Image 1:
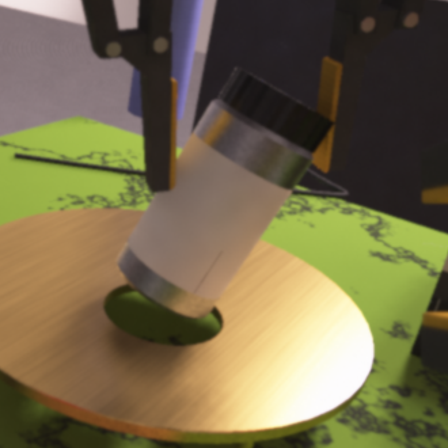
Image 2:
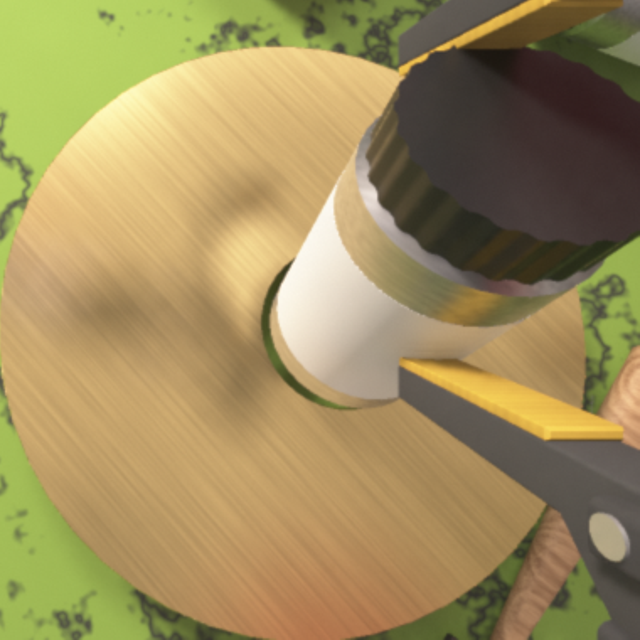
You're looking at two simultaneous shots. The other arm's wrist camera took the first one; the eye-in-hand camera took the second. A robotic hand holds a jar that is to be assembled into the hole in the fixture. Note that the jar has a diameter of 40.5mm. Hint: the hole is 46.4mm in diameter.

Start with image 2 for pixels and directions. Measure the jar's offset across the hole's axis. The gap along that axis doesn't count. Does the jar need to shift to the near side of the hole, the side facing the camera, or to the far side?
far
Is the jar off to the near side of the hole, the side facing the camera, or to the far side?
near
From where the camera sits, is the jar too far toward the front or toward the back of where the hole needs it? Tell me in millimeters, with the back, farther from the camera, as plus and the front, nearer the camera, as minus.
-2.6 mm
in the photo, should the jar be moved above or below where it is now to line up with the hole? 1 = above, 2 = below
1
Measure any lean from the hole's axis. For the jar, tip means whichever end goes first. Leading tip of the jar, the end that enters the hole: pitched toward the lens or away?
Away
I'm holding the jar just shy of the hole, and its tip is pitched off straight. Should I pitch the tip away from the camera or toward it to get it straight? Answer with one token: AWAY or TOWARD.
TOWARD
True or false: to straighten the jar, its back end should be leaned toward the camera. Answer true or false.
false
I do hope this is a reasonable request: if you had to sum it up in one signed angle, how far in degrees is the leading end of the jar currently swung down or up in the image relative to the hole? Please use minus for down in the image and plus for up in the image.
-22.8°
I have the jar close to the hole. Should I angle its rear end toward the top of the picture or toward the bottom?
Bottom
